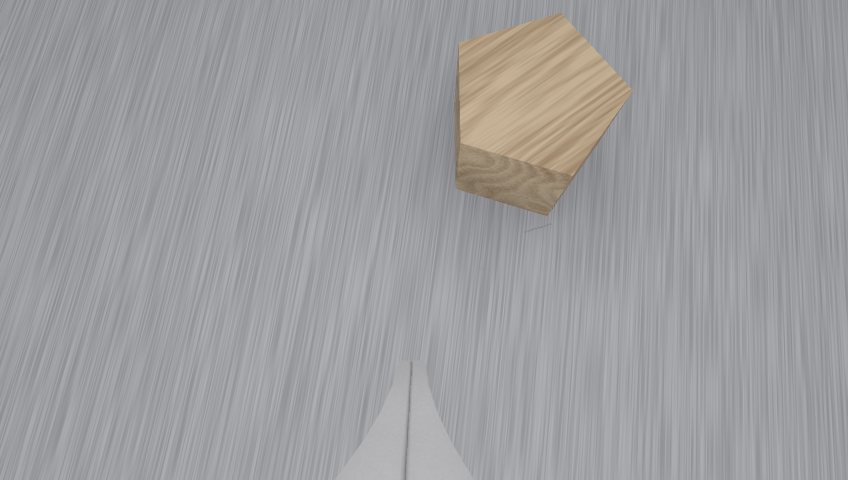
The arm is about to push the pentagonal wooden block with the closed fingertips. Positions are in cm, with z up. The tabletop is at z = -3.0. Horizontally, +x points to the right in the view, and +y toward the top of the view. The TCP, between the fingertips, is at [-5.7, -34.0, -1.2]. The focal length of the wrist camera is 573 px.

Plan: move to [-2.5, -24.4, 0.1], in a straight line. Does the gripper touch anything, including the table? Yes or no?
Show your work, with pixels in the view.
Path of the gripper's tip: [411, 365] to [520, 36]
Height above the table: 1.8 cm to 3.1 cm
After 6.0 cm, a finger hits the pentagonal wooden block at [486, 162].
Answer: Yes

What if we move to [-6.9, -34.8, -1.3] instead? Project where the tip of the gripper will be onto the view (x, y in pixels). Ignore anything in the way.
[370, 395]

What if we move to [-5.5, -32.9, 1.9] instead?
[416, 312]

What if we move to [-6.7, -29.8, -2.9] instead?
[384, 236]
